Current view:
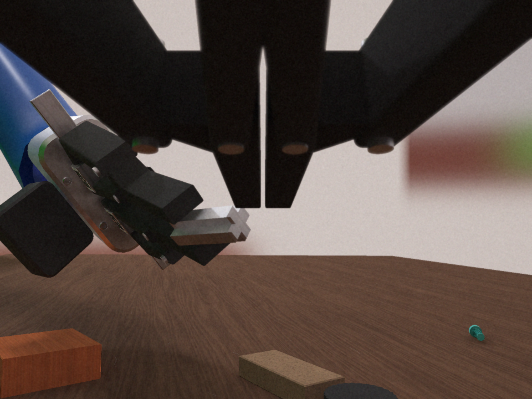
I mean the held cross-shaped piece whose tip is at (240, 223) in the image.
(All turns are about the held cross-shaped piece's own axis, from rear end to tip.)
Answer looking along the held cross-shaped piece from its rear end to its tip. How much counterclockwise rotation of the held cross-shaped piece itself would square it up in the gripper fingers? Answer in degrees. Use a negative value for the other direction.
8
